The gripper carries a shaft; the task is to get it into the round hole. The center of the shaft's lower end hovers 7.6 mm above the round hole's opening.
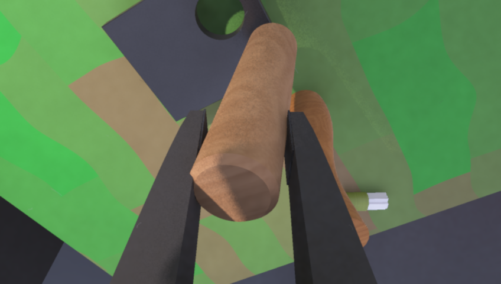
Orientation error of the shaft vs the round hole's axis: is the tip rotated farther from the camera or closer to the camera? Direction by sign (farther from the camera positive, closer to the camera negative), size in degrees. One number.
-1
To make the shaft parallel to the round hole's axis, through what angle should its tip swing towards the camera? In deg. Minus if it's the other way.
-1
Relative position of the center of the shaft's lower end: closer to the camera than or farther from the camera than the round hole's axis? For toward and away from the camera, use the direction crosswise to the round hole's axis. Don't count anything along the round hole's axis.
farther
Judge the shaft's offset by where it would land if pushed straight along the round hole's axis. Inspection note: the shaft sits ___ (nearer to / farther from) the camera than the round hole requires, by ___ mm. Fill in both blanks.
Farther from, 12 mm
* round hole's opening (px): (219, 15)
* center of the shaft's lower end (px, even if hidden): (272, 46)
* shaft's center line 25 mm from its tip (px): (267, 67)
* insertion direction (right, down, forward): [0.00, -0.58, 0.81]
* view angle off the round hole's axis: 16°
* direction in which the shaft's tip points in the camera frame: [0.15, -0.59, 0.80]
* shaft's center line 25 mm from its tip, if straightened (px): (275, 66)
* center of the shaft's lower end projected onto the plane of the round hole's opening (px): (271, 40)
